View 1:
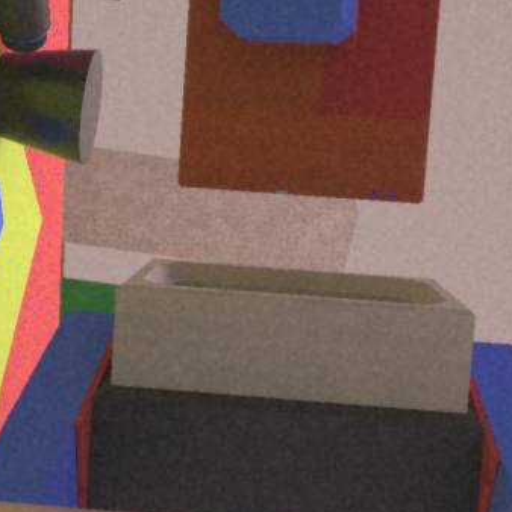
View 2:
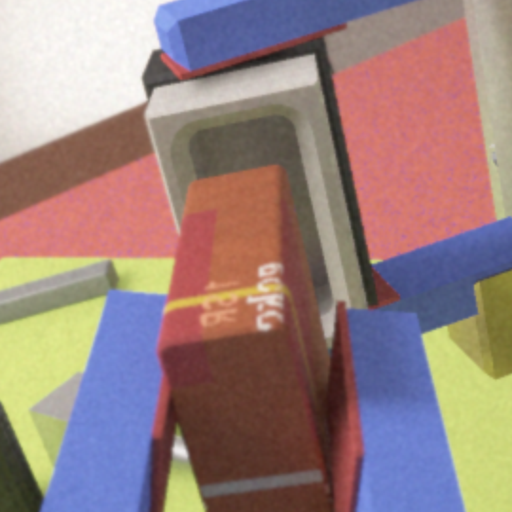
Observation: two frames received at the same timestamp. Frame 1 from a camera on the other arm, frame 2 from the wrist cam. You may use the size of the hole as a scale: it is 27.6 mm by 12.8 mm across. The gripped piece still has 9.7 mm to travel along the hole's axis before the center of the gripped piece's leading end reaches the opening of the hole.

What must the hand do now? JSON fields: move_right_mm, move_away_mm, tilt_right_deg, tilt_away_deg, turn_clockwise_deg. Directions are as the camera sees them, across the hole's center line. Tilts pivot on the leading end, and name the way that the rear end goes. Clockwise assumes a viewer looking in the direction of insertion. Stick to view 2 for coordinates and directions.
{"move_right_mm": 0.1, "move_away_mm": -0.1, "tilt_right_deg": 0, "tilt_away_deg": 0, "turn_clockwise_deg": 0}
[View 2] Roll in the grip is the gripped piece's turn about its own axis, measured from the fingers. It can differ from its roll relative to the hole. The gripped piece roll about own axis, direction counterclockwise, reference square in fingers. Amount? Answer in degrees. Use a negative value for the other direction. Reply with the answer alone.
16.2
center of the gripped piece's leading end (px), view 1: x=298, y=192
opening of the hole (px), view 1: x=293, y=281
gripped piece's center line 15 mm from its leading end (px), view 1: x=308, y=54
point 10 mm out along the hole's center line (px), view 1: x=300, y=190
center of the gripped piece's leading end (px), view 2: x=261, y=275
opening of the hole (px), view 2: x=262, y=233
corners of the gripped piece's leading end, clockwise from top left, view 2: x=186, y=180, x=284, y=161, x=331, y=363, x=239, y=378
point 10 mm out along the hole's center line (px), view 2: x=261, y=275
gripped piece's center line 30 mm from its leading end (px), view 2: x=256, y=456
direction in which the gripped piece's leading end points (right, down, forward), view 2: [0.09, -0.37, 0.92]
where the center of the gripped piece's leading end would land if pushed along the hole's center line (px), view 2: x=262, y=234
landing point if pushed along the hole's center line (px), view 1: x=292, y=280
